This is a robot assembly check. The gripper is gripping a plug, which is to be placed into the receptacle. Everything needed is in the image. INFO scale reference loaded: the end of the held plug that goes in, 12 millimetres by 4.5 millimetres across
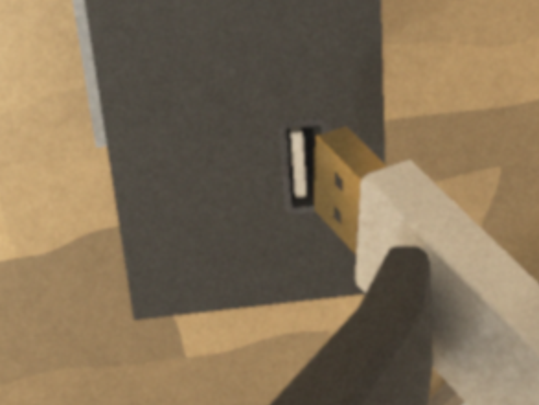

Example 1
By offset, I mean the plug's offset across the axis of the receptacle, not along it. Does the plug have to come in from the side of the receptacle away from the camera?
No
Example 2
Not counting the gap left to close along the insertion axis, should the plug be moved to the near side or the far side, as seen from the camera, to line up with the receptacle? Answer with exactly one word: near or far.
far
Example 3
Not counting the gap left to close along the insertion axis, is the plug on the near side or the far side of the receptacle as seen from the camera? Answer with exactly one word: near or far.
near
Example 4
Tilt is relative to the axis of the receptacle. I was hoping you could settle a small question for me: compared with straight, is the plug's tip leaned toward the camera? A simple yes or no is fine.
Yes
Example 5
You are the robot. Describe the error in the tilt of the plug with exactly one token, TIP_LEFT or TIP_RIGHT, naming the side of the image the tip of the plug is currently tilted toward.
TIP_LEFT
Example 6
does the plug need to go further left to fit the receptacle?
yes
